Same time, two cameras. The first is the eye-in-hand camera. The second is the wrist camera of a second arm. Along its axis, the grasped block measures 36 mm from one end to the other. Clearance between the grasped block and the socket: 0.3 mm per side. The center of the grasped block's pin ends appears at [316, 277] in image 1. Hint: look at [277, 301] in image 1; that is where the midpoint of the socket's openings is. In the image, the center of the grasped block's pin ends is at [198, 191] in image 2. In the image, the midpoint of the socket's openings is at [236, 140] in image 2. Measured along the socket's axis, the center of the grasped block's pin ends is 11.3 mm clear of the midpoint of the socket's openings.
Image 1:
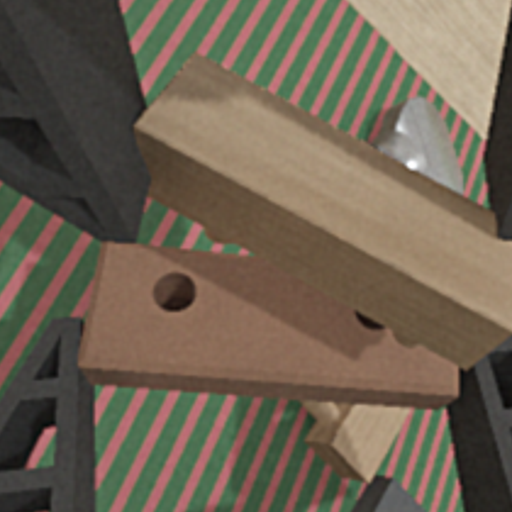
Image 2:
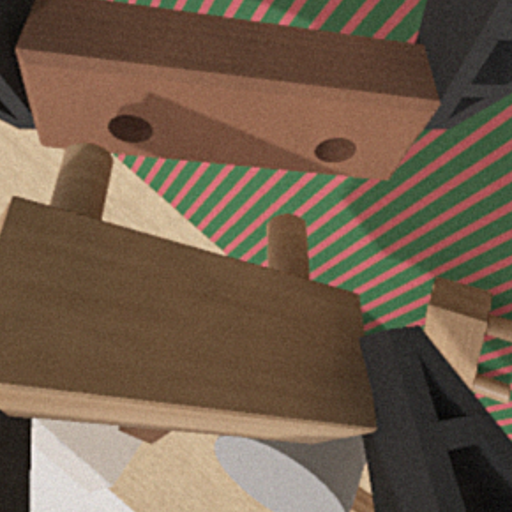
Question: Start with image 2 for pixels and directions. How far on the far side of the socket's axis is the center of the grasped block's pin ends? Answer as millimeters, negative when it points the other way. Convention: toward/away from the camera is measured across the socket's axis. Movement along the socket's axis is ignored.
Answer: 0.8

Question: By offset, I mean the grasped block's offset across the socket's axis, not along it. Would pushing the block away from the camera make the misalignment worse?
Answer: Yes

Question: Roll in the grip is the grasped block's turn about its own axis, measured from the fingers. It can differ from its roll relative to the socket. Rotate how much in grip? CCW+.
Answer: +26.1°

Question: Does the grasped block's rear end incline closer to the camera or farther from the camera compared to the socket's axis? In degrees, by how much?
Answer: 0.0°

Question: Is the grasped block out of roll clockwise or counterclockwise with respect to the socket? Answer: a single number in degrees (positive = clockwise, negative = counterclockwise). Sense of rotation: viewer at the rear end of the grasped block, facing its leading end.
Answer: 24.7

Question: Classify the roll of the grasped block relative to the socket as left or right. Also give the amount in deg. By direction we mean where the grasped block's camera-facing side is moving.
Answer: Right, 24.7°
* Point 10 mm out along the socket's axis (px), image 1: [280, 283]
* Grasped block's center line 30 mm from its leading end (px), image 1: [341, 204]
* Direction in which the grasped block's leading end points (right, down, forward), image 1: [-0.18, 0.40, 0.90]
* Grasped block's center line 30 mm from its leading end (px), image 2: [183, 373]
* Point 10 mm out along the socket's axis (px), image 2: [234, 184]
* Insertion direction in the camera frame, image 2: [-0.01, -0.79, 0.61]
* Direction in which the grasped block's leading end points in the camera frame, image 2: [-0.01, -0.79, 0.61]
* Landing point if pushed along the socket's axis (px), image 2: [202, 141]
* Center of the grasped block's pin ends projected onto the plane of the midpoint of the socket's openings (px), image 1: [309, 298]
